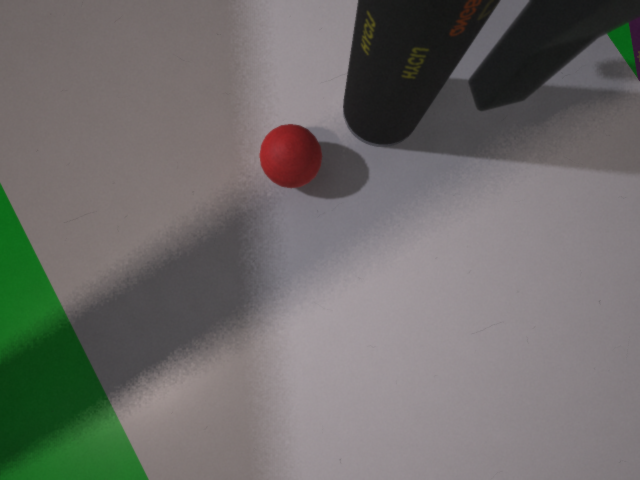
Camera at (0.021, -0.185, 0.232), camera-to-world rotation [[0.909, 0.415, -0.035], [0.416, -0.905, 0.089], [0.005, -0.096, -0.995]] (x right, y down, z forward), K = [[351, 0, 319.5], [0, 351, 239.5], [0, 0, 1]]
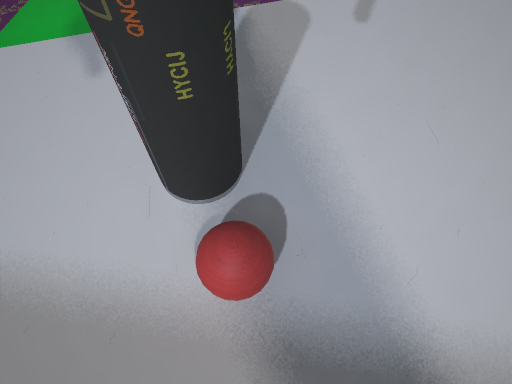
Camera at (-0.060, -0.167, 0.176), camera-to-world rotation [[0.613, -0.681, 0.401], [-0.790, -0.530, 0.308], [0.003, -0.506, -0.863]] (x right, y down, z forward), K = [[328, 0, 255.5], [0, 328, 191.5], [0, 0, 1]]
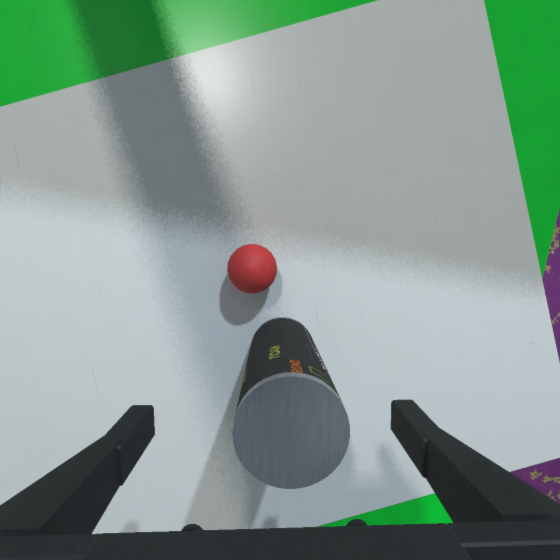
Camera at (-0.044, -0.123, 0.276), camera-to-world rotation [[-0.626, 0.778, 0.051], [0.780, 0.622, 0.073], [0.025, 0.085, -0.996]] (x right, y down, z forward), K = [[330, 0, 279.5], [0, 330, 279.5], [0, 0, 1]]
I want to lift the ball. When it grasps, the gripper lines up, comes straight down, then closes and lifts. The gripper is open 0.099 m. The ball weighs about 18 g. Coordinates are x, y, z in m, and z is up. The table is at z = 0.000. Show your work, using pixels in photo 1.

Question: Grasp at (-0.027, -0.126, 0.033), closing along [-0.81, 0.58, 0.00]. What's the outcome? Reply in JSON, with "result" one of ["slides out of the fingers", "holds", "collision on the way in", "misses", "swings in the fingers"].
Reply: Open fingertips: (244, 75) and (327, 219)
Their height above the table: 0.033 m
Way in: clear.
The fingers overlap it by 0.005 m from their tips.
They meet a corner or a slope.
That's too steep for friction to hold.
Answer: {"result": "slides out of the fingers"}
